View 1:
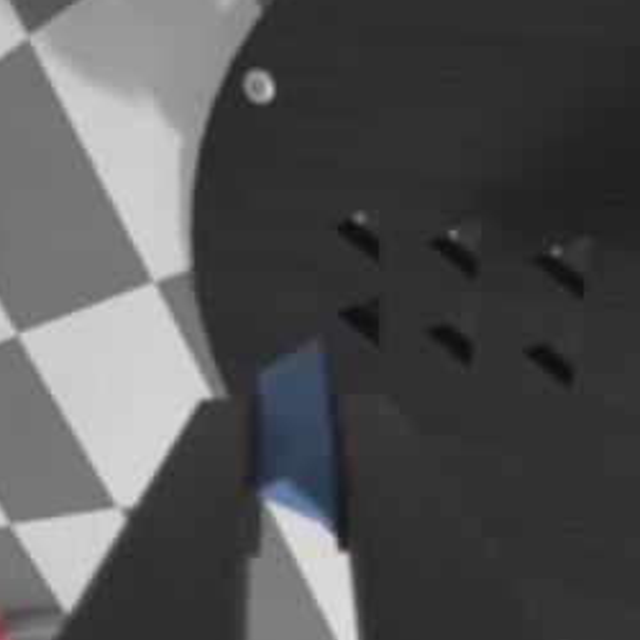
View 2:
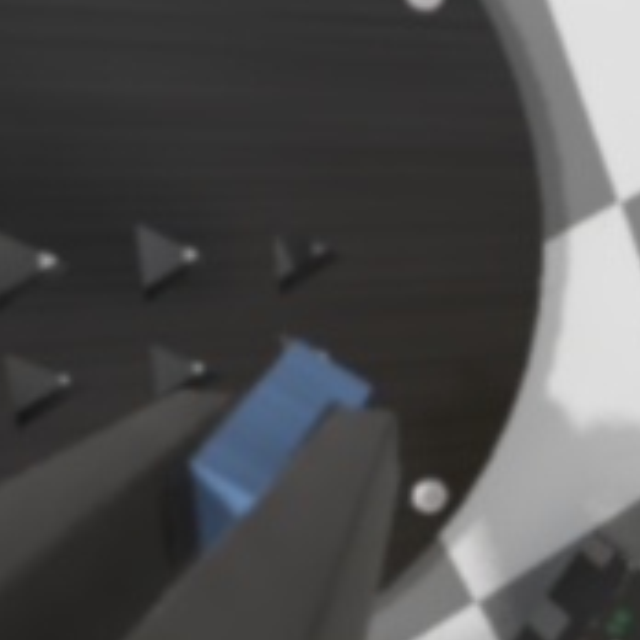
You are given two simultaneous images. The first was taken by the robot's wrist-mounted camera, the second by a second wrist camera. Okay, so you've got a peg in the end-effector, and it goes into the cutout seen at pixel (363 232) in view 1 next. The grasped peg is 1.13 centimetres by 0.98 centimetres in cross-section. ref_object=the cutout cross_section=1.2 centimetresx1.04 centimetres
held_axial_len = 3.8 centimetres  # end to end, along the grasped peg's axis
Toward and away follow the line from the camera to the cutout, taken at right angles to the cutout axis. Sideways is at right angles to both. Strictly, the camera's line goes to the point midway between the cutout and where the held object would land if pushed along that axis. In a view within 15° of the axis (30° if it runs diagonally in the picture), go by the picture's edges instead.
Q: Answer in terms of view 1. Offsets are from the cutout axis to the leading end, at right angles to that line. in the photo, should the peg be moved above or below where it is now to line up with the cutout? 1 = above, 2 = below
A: 1

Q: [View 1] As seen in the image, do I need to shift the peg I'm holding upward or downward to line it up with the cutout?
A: upward

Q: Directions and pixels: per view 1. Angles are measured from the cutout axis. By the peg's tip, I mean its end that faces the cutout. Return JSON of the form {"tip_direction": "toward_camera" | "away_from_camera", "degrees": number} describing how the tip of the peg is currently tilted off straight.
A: {"tip_direction": "away_from_camera", "degrees": 28.3}
